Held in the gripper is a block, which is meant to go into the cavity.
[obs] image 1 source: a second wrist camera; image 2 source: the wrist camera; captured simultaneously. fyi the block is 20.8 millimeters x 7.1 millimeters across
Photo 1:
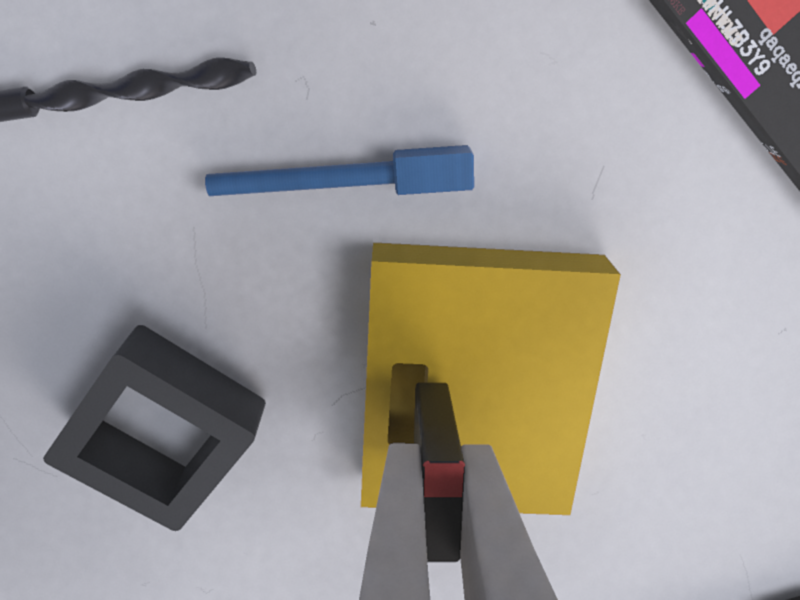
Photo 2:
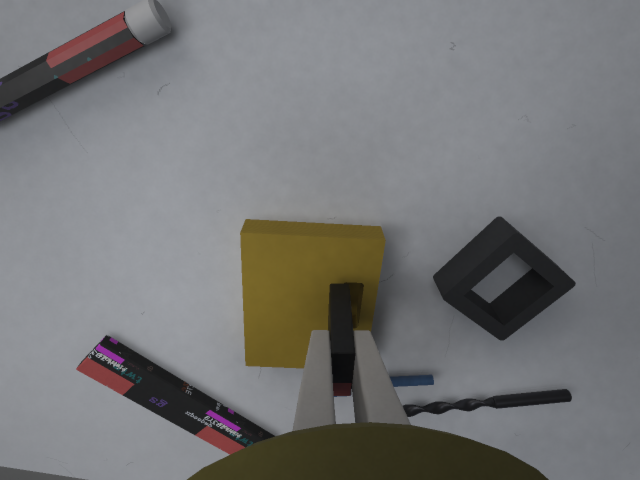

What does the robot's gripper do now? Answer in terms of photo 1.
Tilt the block's tail end 6° further from the camera, pivoting on its tip. Roll it 2° clockwise, as seen from its tail end. Move the block 5 mm to the left and 3 mm nearer to the camera. Then slide it straight in.
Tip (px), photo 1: (430, 425)
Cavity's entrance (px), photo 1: (407, 406)
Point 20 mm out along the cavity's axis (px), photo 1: (409, 464)
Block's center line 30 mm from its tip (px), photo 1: (441, 509)
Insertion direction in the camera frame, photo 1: [-0.01, -0.41, 0.91]
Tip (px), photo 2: (338, 304)
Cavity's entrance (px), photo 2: (350, 306)
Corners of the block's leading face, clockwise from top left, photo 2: (329, 282), (349, 283), (346, 324), (327, 324)
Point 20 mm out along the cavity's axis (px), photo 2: (355, 342)
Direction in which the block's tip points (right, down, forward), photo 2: [0.01, -0.56, 0.83]
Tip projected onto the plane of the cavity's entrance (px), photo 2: (337, 299)
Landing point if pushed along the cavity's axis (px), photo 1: (429, 417)
